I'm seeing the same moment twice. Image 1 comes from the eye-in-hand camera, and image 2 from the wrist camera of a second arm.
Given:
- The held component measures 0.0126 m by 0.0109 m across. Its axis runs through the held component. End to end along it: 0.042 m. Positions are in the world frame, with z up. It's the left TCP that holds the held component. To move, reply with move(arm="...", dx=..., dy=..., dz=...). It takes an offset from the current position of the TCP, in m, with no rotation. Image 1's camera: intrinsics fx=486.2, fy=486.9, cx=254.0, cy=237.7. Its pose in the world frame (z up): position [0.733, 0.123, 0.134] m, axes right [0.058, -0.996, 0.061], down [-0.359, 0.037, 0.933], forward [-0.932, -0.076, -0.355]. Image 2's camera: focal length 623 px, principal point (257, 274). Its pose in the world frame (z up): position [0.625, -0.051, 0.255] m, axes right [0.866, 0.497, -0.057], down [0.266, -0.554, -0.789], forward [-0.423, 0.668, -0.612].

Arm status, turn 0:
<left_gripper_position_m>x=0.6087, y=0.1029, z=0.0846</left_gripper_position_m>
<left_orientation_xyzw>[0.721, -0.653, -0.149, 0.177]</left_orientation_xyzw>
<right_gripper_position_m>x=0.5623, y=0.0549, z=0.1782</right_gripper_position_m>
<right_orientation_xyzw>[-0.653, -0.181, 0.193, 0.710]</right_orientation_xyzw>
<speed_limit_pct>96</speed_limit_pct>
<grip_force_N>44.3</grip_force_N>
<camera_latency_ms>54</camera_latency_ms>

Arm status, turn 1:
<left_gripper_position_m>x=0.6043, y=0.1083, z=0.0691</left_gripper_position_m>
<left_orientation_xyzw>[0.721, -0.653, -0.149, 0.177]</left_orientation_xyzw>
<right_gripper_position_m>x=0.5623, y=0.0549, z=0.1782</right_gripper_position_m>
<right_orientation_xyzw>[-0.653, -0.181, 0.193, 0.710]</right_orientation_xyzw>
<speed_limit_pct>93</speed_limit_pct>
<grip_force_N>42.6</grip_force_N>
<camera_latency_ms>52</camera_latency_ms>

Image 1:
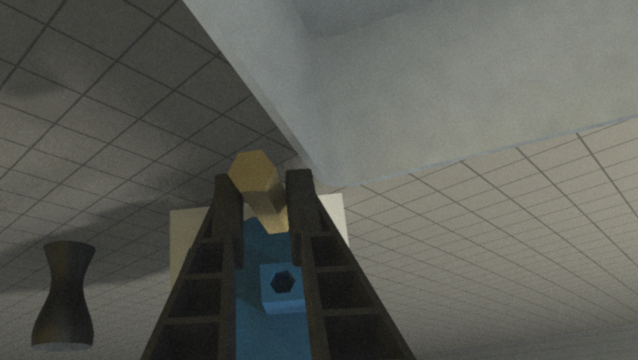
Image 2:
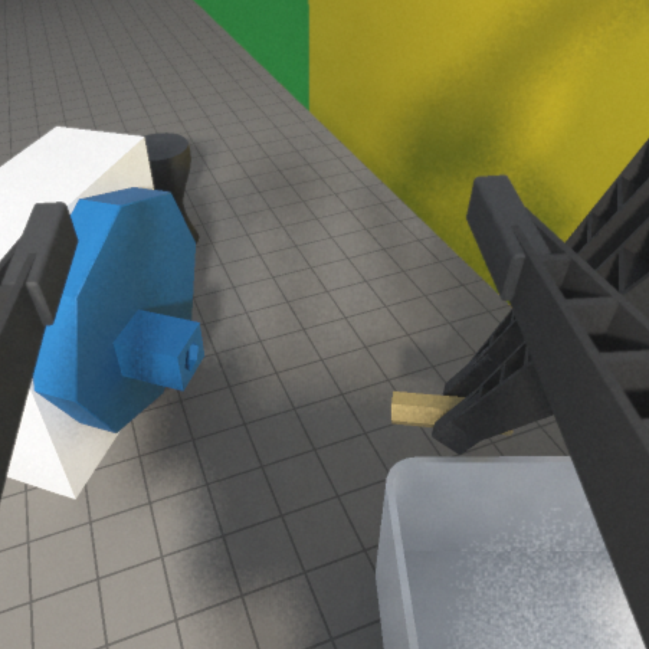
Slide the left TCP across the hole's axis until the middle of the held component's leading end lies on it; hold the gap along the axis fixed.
move(arm="left", dx=-0.0005, dy=0.0028, dz=-0.0011)

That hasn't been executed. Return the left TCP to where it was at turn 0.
move(arm="left", dx=0.0044, dy=-0.0054, dz=0.0155)

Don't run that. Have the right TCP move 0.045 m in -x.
move(arm="right", dx=-0.0450, dy=0.0000, dz=0.0000)
